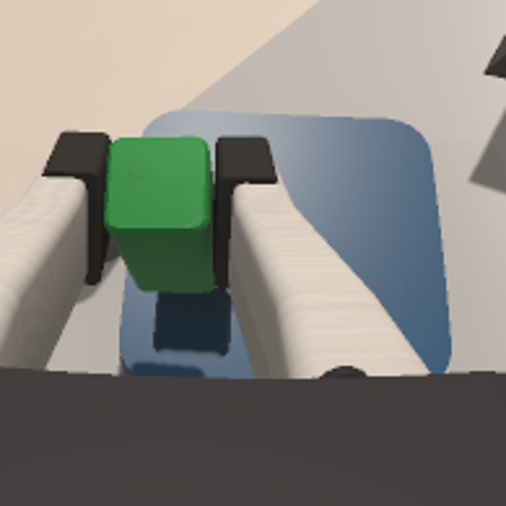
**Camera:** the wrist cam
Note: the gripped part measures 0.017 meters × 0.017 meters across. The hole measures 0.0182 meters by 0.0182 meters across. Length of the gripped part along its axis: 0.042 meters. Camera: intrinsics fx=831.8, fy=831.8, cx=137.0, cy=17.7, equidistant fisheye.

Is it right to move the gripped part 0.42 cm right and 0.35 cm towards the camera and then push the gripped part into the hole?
Not yet. Swing the gripped part's rear end 5 deg right and 9 deg away from the camera, pivoting on its leading end. Then make that move, and push it straight in.

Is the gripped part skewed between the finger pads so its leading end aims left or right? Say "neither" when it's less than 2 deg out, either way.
right
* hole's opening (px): [193, 321]
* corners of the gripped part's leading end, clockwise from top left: [142, 219], [215, 218], [214, 289], [138, 289]
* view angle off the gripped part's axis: 17 deg
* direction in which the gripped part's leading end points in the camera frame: [0.12, 0.53, 0.84]
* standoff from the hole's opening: 3.08 cm
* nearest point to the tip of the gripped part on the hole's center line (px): [197, 270]
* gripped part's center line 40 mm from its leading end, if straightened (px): [180, 152]
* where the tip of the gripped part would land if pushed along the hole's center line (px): [176, 307]
